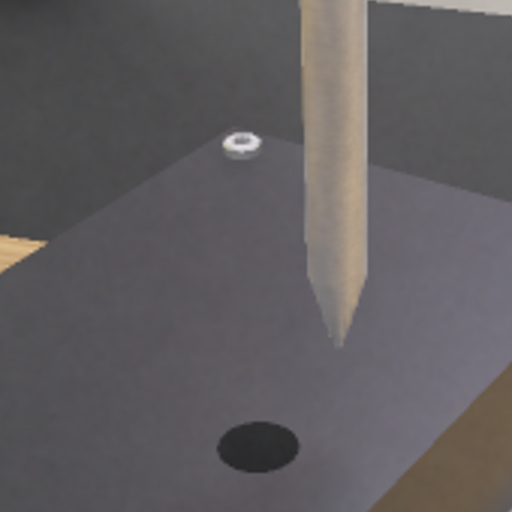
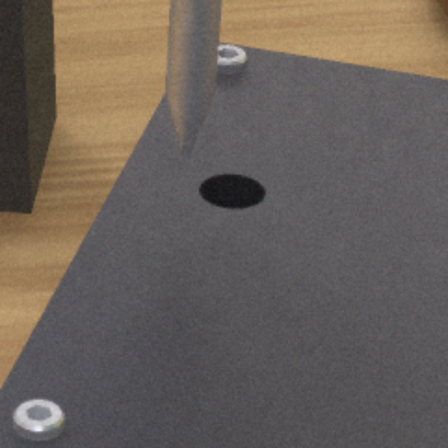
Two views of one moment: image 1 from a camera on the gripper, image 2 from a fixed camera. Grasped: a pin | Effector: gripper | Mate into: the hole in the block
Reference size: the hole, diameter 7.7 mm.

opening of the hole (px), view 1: [258, 446]
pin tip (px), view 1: [338, 345]
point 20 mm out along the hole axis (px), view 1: [249, 263]
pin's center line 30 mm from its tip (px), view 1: [334, 45]
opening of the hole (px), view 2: [232, 191]
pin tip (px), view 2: [186, 155]
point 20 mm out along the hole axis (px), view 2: [244, 33]
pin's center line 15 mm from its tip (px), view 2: [194, 32]
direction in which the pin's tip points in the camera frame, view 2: [-0.03, 0.77, 0.63]
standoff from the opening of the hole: 8.3 mm
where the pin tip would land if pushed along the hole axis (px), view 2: [182, 220]
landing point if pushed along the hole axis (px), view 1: [339, 417]

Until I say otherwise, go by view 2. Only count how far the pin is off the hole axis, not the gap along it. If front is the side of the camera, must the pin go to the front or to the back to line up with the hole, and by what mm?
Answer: To the back, 6.9 mm.
